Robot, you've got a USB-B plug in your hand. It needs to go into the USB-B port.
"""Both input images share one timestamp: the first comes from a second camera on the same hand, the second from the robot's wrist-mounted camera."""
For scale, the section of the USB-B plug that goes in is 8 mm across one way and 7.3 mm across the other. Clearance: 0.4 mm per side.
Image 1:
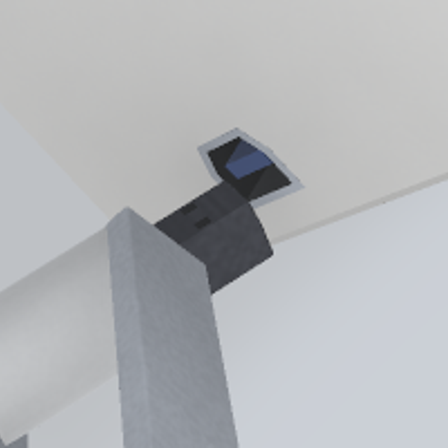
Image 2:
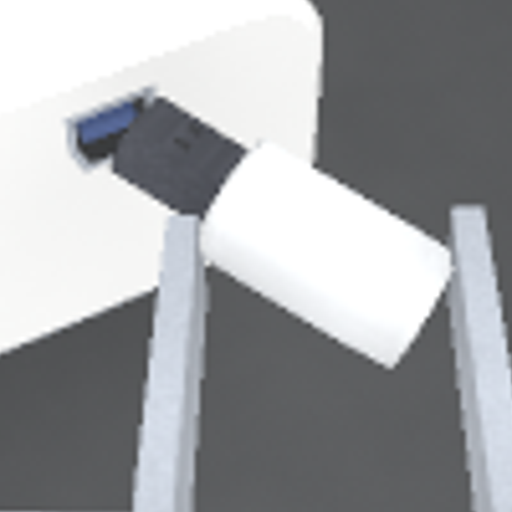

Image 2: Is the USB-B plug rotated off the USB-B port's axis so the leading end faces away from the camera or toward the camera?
Toward
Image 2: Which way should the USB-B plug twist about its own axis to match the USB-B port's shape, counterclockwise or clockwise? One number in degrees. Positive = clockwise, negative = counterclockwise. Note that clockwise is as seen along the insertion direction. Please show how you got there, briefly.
Across its leading end, its midline runs from (120, 159) to (143, 109)
Matched to the USB-B port, that would run from (127, 150) to (136, 117)
So it's rolled about 26° clockwise
Final answer: -26
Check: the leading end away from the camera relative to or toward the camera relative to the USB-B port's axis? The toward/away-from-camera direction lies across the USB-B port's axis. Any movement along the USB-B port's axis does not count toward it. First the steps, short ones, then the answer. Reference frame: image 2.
Image 2: leading end at (131, 134), USB-B port at (112, 131)
Image 1: leading end at (247, 213), USB-B port at (245, 169)
Let g be the gap along the axis, d the offset away from image 2's camera, and s the offset to the right in image 2
s ≈ 1.6 mm
In image 2 it looks 1.3 mm out along the axis: 0.8 g + 0.6 d = 1.3
In image 1 it looks 2.9 mm across the axis (right is positive): -1.0 d - 0.08 s = 2.9
Solving: g = 3.9 mm, d = -3.0 mm
Final answer: Toward
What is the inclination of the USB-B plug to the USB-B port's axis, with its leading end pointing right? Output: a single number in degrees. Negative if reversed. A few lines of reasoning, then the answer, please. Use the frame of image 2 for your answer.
Leading end at (131, 134)
30 mm back along its center line: (371, 280)
If it were straight, that would be at (272, 342)
The difference has a component of 122.7 px right
At about 9.93 px/mm, that's 122.7 / 9.93 = 12.4 mm
Its back end leans asin(12.4 / 30) = 24° that way, so its leading end points left
Final answer: -24
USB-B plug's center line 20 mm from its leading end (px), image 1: (100, 306)
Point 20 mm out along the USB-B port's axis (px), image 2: (197, 261)
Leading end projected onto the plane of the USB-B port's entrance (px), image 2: (116, 110)
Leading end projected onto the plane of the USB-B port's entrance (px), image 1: (261, 191)
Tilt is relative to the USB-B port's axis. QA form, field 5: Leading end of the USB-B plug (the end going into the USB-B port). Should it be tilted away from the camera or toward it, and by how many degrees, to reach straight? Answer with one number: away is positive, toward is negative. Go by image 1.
25°
